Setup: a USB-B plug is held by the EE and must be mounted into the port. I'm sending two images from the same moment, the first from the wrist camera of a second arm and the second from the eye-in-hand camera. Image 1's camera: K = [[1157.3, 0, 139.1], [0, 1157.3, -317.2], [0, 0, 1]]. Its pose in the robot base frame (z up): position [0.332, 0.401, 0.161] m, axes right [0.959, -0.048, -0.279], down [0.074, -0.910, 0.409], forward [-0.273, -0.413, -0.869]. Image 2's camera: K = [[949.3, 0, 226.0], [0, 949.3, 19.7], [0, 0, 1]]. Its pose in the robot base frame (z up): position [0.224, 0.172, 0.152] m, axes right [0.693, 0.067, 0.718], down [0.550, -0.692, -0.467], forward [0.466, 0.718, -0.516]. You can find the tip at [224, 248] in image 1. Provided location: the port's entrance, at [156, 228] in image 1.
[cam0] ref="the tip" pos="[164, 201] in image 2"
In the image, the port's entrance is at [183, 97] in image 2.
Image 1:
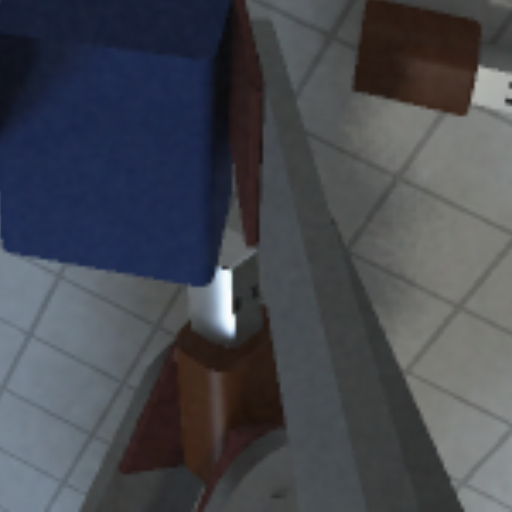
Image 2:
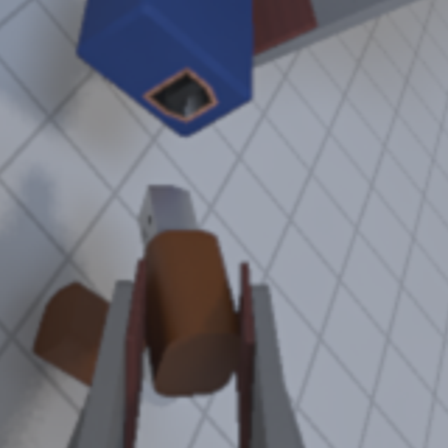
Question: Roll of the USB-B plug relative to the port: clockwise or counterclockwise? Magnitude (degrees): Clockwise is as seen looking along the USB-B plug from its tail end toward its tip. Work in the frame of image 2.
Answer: counterclockwise, 33.9°

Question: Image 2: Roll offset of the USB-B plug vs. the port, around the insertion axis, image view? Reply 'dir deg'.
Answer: ccw 33.9

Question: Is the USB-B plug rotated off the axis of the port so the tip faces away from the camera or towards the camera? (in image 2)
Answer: away

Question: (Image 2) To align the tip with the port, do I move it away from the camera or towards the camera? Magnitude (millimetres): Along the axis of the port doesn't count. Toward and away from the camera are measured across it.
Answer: towards, 12.3 mm

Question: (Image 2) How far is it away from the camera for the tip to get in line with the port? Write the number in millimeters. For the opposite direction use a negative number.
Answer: -12.3

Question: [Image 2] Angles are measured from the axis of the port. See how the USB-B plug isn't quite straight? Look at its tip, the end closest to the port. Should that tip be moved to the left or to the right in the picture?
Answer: Right

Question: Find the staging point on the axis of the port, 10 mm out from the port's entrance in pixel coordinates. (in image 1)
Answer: [157, 287]

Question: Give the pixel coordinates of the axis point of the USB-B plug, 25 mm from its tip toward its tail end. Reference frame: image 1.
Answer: [236, 412]

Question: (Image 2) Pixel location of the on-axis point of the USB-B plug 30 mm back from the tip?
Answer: [198, 361]

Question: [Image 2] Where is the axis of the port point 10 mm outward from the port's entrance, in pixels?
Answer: [180, 142]

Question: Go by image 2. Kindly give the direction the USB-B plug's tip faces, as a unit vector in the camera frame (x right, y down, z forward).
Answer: [-0.21, -0.60, 0.78]

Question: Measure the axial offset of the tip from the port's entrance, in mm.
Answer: 12.0 mm

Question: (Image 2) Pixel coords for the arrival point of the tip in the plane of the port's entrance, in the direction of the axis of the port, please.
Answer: [168, 146]

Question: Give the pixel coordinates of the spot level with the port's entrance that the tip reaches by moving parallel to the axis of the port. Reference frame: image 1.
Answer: [225, 179]
